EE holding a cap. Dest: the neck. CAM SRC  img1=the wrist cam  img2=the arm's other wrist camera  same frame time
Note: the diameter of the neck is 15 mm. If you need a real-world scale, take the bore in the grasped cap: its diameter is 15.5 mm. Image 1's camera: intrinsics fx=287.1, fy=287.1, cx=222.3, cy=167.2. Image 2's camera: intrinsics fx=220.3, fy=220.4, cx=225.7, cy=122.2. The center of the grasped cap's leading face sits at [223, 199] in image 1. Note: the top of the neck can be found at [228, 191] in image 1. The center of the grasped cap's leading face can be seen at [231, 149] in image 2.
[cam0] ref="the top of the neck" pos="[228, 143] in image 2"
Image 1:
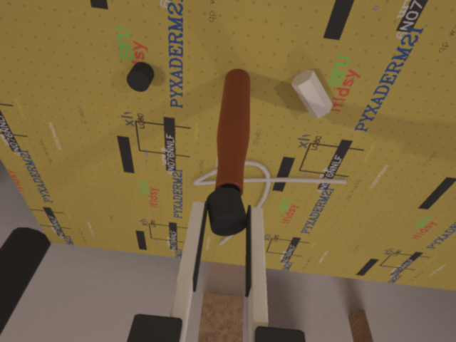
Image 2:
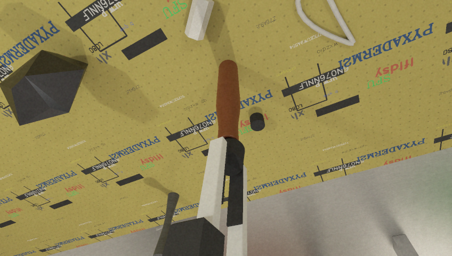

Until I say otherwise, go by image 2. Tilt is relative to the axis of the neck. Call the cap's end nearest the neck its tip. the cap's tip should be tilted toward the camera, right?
yes
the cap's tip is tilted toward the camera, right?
no
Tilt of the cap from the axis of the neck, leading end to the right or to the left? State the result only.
Right
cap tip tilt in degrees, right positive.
8
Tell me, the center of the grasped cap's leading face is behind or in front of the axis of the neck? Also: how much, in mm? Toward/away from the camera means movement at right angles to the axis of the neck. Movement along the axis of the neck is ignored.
Behind, 2 mm
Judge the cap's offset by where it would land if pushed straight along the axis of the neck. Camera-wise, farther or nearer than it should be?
Farther
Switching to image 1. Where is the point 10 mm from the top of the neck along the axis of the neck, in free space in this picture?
[227, 206]
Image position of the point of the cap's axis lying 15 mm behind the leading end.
[229, 222]
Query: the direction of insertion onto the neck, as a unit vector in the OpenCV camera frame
[0.07, -0.69, 0.72]
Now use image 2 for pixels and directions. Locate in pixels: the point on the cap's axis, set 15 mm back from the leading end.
[228, 162]
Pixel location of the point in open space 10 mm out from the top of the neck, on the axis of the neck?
[228, 154]
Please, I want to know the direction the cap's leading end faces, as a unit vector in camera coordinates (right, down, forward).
[0.15, -0.43, 0.89]
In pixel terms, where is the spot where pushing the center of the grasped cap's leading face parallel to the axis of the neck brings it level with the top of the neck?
[231, 145]
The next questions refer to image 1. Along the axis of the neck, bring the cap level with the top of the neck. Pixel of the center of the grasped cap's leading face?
[224, 192]
